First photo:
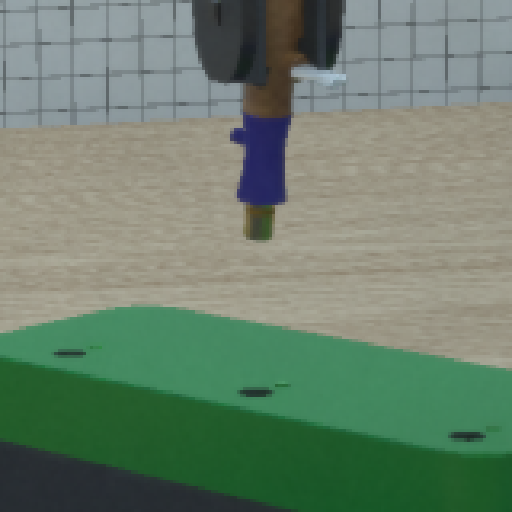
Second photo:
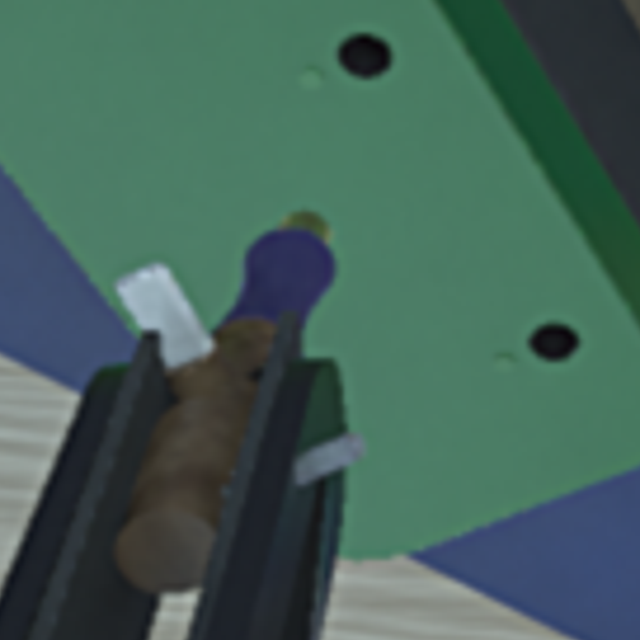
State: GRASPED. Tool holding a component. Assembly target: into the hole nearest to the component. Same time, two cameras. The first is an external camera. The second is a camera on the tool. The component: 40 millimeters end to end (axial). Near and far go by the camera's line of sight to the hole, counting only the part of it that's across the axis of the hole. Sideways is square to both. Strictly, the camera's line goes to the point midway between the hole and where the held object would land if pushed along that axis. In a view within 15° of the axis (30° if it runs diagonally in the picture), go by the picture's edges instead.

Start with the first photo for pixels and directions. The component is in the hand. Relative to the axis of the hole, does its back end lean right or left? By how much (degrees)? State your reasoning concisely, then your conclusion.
Tip at (258, 237)
30 mm back along its center line: (273, 29)
If it were straight, that would be at (258, 22)
The difference has a component of 15.6 px right
At about 7.48 px/mm, that's 15.6 / 7.48 = 2.1 mm
Its back end leans asin(2.1 / 30) = 4° that way, so its tip points left
Final answer: 4° right

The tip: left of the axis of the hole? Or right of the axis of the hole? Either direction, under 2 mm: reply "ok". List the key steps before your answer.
Tip at (258, 237), hole at (256, 392)
Gap along the axis ≈ 21.7 mm
Pushed straight in, it lands at (258, 388)
Its miss has a component of 2.2 px right
Scale that way ≈ 7.27 px/mm
Offset = 2.2 / 7.27 = 0.3 mm
Final answer: ok

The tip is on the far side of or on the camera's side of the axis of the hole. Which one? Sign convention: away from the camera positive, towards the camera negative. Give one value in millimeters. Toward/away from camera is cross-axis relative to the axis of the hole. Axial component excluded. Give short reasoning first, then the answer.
The first photo: tip at (258, 237), hole at (256, 392)
The second photo: tip at (306, 229), hole at (365, 56)
Let g be the gap along the axis, d the offset away from the first photo's camera, and s the offset to the right in the first photo
s ≈ 0.3 mm
In the first photo it looks 21.6 mm out along the axis: 0.97 g + 0.23 d = 21.6
In the second photo it looks 14.3 mm out along the axis: 0.58 g + 0.81 d - 0.08 s = 14.3
Solving: g = 21.8 mm, d = 2.1 mm
Final answer: 2.1

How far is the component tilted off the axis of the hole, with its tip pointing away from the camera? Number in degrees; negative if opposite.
8
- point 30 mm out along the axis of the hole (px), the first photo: (256, 181)
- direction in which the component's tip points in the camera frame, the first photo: [0.01, 0.93, 0.37]
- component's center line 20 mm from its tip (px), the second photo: (246, 370)
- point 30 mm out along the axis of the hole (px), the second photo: (298, 278)
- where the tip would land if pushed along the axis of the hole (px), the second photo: (353, 74)
